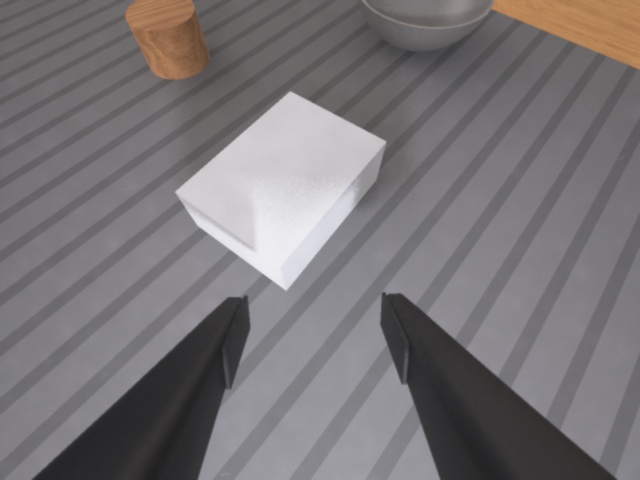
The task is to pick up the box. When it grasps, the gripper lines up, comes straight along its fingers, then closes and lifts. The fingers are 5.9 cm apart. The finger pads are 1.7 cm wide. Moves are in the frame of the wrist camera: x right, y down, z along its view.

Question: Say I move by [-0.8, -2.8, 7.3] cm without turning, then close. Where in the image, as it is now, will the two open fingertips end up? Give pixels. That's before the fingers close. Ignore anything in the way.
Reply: [261, 246] and [348, 244]

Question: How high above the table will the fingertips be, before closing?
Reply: 3.1 cm

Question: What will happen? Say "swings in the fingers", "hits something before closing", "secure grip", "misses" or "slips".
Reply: hits something before closing

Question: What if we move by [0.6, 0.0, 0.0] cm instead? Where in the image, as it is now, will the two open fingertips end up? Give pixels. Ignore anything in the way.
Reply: [262, 311] and [393, 308]
